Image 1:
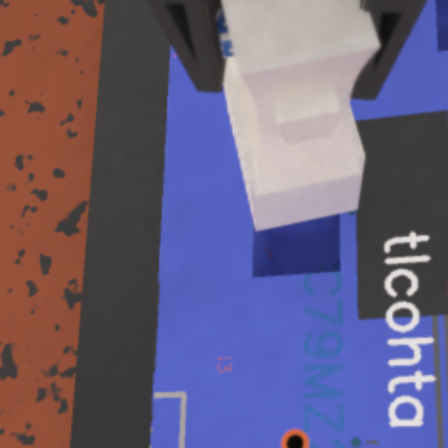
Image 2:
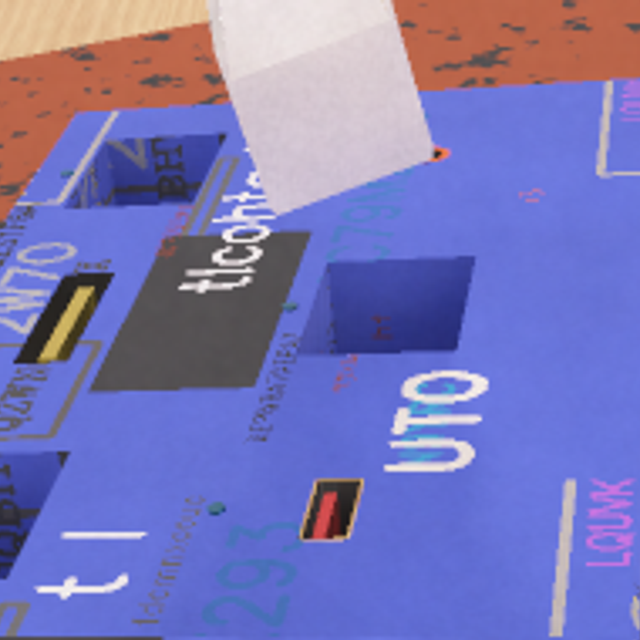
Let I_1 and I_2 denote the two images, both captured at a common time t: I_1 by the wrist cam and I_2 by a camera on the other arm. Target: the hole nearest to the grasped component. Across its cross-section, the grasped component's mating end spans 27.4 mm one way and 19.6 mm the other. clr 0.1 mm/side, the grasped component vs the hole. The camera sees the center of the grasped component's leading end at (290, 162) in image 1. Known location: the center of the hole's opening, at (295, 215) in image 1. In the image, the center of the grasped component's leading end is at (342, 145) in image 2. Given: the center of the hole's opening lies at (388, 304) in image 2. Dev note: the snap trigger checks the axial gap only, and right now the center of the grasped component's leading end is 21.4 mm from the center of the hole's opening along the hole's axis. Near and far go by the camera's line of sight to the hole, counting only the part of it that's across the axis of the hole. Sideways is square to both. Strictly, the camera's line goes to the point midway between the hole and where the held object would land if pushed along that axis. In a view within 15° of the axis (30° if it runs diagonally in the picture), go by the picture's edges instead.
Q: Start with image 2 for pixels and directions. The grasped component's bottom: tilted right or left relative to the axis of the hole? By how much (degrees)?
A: Right, 13 degrees
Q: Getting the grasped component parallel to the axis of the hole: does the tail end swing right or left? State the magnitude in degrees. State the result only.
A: Right, 13 degrees
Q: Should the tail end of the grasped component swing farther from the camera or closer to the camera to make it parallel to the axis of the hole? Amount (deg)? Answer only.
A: Farther, 3 degrees
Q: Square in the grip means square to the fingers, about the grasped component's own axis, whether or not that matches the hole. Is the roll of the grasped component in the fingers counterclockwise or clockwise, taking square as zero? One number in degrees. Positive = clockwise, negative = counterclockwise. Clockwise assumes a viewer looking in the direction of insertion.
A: -17
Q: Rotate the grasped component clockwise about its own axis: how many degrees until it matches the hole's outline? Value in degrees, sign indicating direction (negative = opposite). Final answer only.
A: 14
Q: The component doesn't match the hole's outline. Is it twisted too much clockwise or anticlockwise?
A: anticlockwise
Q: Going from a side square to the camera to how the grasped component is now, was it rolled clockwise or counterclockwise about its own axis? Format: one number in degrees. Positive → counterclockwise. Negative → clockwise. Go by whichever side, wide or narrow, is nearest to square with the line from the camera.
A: -1
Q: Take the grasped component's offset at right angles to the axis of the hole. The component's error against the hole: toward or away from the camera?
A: Toward
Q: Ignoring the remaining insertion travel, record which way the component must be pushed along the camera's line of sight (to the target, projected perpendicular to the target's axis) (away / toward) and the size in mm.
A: Away, 1.5 mm
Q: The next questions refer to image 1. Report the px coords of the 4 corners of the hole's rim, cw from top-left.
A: (254, 164), (338, 155), (340, 271), (252, 277)
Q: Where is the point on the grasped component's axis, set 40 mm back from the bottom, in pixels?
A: (285, 13)
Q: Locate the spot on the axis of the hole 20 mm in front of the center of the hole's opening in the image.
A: (273, 177)
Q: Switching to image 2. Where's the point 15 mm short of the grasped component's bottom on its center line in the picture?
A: (303, 23)
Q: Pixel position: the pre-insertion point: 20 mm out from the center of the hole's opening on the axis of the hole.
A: (376, 148)
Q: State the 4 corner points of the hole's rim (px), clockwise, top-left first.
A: (327, 262), (476, 255), (456, 351), (294, 356)
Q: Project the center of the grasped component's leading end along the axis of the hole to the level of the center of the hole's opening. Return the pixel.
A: (356, 312)
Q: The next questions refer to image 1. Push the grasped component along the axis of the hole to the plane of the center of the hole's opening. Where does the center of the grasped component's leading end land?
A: (312, 205)
